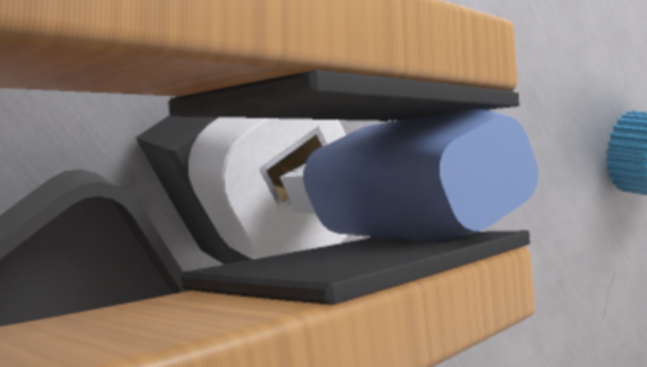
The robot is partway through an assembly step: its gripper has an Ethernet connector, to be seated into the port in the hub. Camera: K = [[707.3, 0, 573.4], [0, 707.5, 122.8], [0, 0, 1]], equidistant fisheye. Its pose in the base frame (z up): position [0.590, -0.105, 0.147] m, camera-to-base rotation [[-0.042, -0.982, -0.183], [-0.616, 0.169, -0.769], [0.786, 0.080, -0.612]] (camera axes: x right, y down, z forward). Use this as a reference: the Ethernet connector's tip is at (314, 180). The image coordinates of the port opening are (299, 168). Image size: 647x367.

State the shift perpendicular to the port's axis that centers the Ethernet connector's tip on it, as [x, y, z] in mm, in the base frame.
[2.0, 0.9, 0.0]

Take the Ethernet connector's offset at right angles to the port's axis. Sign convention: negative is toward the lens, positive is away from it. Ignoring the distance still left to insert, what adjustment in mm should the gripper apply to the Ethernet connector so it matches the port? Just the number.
-2

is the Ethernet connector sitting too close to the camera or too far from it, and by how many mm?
too far from the camera, 2 mm

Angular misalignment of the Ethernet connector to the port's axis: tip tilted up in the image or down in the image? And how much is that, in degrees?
Down, 8°

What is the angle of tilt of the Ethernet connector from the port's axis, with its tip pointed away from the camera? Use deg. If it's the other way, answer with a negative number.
8

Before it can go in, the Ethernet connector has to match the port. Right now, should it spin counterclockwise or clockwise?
counterclockwise

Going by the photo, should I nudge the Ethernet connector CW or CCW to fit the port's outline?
Nudge it 9° CCW.

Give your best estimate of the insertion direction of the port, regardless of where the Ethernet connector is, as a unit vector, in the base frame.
[0.00, 0.00, -1.00]

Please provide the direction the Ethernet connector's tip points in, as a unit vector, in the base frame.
[-0.18, -0.07, -0.98]

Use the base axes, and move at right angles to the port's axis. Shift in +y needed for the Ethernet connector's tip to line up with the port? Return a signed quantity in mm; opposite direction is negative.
1

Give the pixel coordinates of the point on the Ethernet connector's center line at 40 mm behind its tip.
(450, 174)

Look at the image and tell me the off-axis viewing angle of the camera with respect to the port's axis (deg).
31°

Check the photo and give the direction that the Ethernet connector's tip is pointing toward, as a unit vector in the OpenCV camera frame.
[-0.72, 0.09, 0.69]

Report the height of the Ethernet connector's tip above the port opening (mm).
3 mm

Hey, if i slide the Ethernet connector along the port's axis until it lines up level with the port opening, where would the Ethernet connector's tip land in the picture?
(305, 178)
